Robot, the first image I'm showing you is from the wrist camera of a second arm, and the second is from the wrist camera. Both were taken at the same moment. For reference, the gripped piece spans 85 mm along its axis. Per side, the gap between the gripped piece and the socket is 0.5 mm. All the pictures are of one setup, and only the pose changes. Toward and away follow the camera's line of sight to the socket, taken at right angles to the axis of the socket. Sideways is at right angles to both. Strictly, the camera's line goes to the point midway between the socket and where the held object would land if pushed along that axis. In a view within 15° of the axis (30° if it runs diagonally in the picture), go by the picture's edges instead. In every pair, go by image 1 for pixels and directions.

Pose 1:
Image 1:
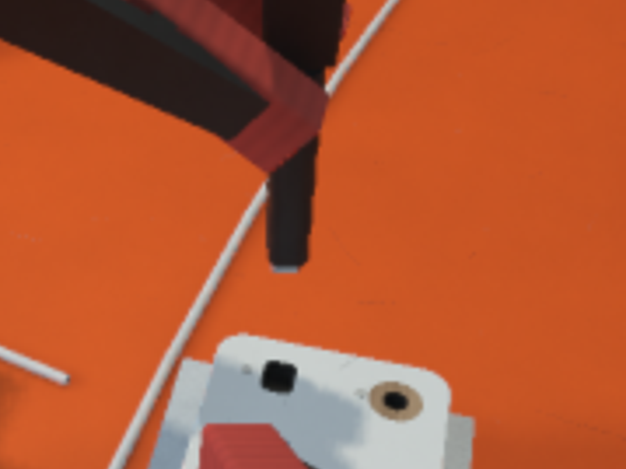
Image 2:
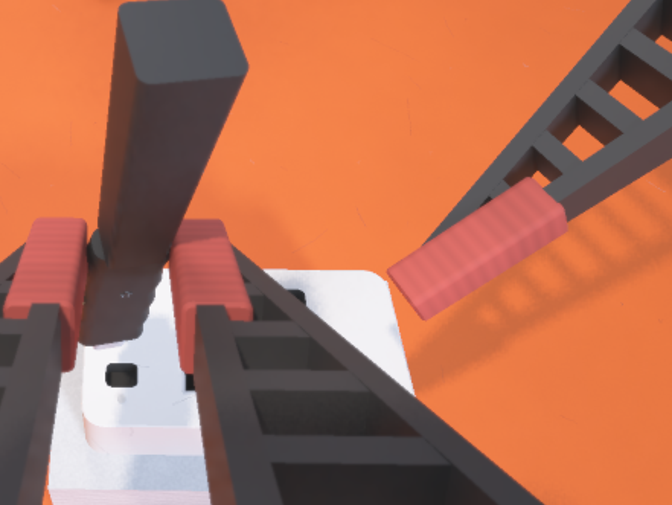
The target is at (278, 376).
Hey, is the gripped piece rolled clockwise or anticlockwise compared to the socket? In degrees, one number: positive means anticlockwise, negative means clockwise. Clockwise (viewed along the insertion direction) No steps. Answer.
+13

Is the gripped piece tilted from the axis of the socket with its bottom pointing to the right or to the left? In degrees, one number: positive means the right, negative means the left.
+5
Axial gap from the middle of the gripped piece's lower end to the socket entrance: 25.7 mm

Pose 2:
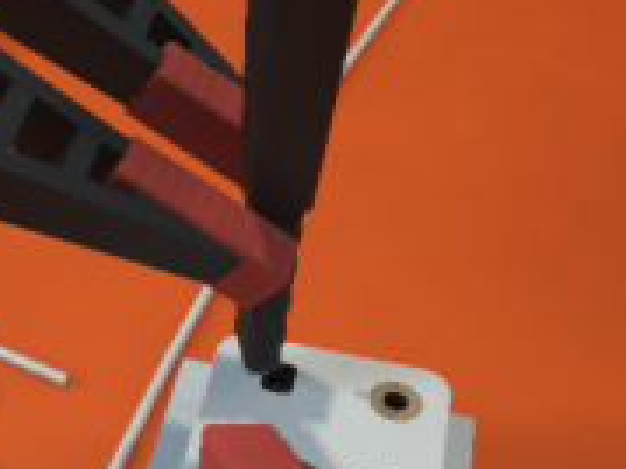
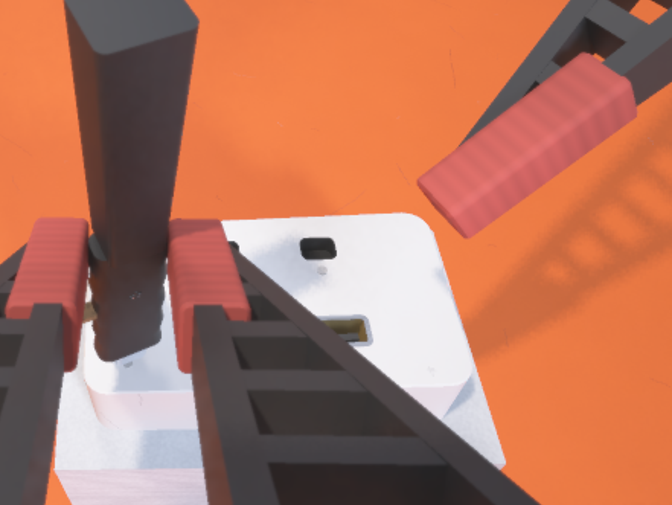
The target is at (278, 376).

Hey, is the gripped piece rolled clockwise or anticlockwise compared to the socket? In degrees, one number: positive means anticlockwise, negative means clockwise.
+23

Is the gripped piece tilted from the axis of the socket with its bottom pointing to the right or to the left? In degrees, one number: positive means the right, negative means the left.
+2
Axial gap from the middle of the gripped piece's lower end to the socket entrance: 3.2 mm

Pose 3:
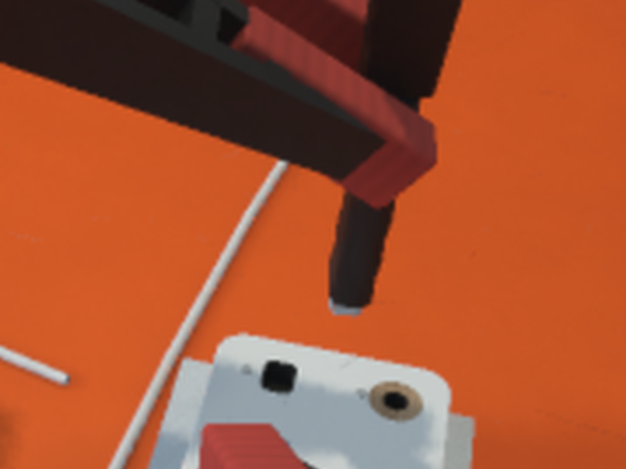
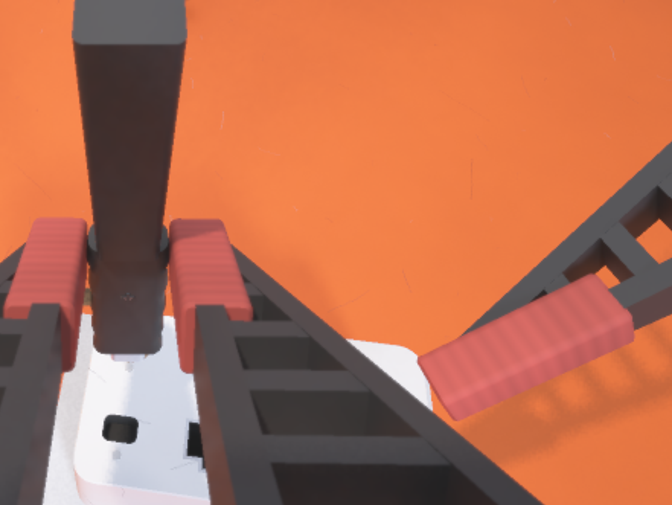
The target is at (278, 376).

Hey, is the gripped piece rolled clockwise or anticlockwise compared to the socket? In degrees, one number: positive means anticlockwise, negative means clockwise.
+7

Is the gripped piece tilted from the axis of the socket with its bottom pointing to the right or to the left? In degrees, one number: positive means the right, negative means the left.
+2
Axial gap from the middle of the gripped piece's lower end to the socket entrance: 21.8 mm
